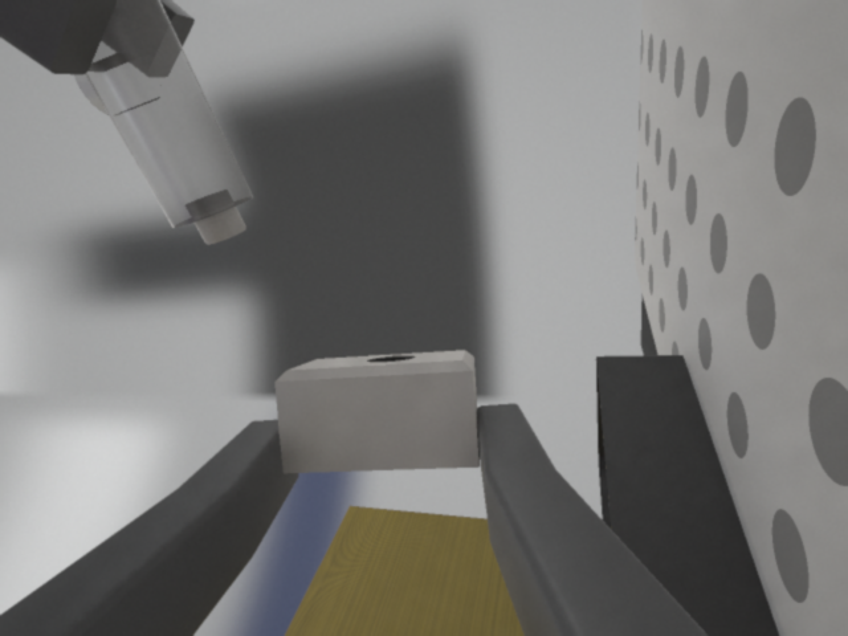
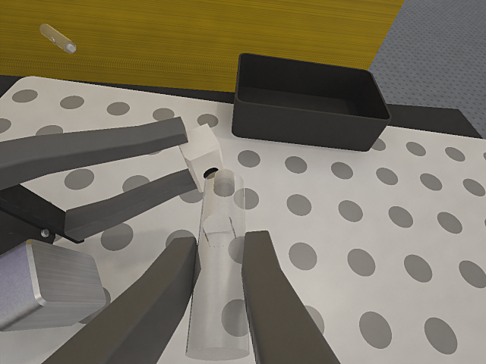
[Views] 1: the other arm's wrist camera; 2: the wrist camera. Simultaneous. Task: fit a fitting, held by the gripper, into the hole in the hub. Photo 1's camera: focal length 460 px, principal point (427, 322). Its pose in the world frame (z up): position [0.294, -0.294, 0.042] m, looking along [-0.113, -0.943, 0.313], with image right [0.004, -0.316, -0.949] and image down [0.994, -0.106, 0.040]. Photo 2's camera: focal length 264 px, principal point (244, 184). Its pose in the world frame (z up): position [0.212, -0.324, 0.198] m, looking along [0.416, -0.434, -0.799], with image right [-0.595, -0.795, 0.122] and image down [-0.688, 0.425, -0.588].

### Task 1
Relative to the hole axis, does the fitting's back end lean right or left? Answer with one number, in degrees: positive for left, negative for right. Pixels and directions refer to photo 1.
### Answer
19
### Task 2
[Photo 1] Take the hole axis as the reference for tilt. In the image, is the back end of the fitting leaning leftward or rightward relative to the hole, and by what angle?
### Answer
Leftward, 19°
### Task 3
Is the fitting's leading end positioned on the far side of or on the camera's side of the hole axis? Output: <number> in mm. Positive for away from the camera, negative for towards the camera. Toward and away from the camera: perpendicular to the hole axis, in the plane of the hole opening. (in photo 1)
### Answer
12
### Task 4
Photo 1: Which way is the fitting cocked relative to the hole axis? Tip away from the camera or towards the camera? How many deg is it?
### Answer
Away, 20°
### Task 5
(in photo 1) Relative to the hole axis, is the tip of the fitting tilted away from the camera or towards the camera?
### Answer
Away
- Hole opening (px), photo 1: (391, 358)
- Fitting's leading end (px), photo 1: (226, 236)
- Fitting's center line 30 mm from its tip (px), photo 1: (144, 77)
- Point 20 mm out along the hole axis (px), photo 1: (383, 256)
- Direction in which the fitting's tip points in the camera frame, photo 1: [0.30, 0.85, 0.43]
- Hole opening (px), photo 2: (211, 173)
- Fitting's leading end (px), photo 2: (224, 175)
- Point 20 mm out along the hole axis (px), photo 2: (225, 200)
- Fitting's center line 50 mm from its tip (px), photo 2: (220, 295)
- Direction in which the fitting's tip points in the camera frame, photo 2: [-0.02, -0.73, 0.68]
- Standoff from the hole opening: 27 mm
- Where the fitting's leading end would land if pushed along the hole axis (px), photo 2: (201, 134)
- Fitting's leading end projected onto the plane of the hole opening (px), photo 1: (238, 367)
